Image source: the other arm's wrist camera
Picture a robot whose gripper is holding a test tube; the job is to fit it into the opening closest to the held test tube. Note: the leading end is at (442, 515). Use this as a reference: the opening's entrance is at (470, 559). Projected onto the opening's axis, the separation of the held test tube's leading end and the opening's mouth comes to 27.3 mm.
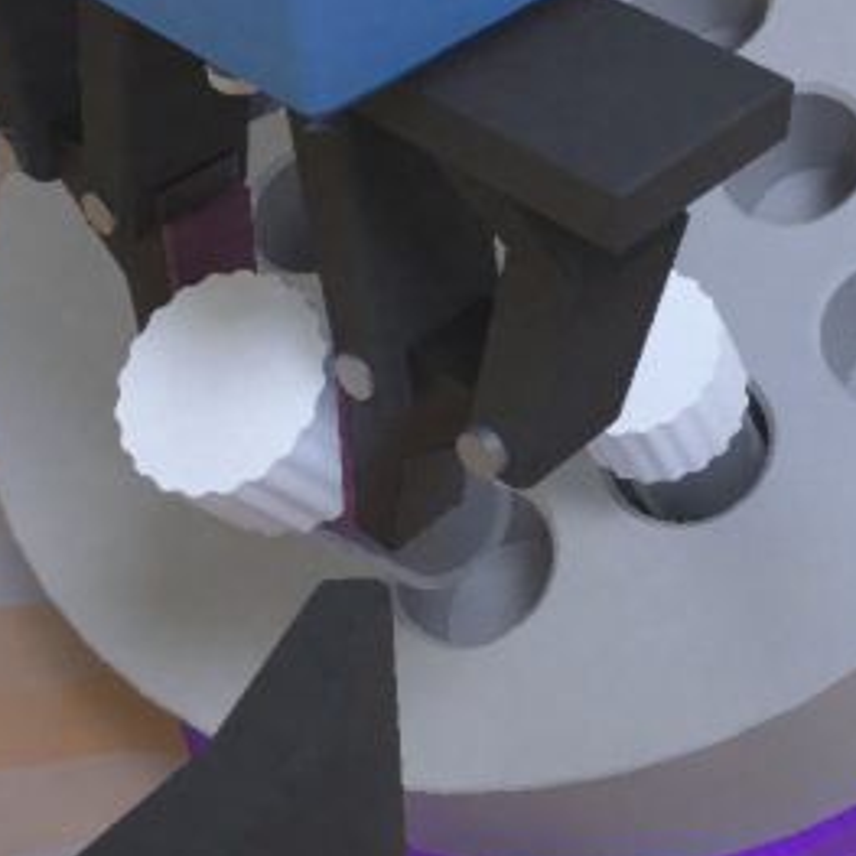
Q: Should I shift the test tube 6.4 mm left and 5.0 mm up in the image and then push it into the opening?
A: No. Tilt the test tube's rear end 4.6° right and 6.3° up in the image, pivoting on its leading end. Then make that move, and guide it straight in.
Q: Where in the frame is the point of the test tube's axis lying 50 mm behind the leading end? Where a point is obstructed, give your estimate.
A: (223, 382)
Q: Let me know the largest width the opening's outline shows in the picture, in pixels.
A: 170 px
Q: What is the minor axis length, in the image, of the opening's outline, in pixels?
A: 146 px
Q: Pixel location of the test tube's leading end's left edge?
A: (380, 522)
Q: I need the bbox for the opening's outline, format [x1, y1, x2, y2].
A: [391, 482, 550, 639]
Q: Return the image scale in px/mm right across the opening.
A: 7.2
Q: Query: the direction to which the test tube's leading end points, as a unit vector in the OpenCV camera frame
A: [0.31, 0.38, 0.87]
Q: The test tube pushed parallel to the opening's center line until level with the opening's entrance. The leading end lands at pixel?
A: (514, 591)
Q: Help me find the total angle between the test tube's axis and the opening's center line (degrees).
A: 7.7°
